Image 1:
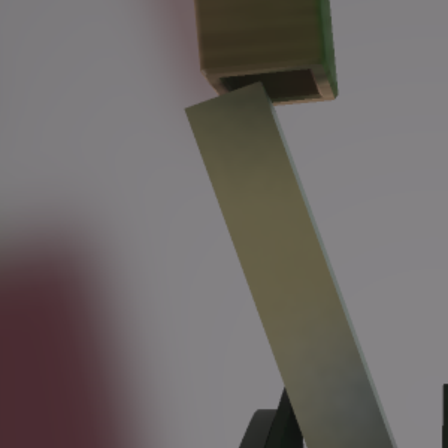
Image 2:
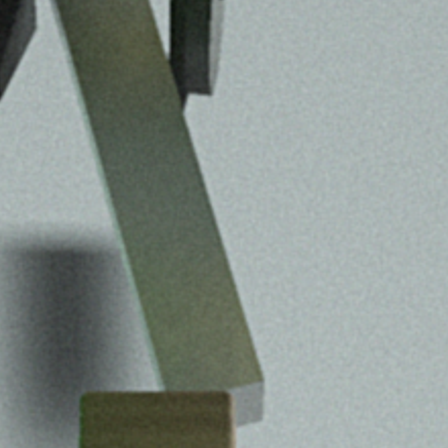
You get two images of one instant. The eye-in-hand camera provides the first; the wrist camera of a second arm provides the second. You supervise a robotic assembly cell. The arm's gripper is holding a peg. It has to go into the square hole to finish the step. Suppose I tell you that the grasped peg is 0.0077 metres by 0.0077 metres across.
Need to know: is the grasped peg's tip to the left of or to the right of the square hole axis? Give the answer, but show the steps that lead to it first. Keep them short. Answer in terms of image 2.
Leading end at (217, 413), square hole at (160, 421)
Gap along the axis ≈ 1.2 mm
Pushed straight in, it lands at (217, 426)
Its miss has a component of 57.1 px to the right
Scale that way ≈ 12.52 px/mm
Offset = 57.1 / 12.52 = 4.6 mm
So: right
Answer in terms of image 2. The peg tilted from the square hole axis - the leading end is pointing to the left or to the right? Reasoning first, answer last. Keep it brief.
Leading end at (217, 413)
30 mm back along its center line: (127, 101)
If it were straight, that would be at (215, 95)
The difference has a component of 88.3 px to the left
At about 11.59 px/mm, that's 88.3 / 11.59 = 7.6 mm
Its back end leans asin(7.6 / 30) = 15° that way, so its leading end points to the right
So: right
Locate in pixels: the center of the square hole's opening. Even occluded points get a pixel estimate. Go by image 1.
(273, 88)
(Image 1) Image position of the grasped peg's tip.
(231, 107)
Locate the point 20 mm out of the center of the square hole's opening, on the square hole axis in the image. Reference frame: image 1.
(292, 291)
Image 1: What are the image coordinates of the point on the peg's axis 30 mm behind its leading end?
(333, 391)
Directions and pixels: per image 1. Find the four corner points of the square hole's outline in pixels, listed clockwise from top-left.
(222, 78), (308, 70), (320, 97), (241, 104)
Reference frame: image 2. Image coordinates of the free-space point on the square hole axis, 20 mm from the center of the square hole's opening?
(161, 201)
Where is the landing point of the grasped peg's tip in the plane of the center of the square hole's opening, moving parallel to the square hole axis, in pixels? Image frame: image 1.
(229, 95)
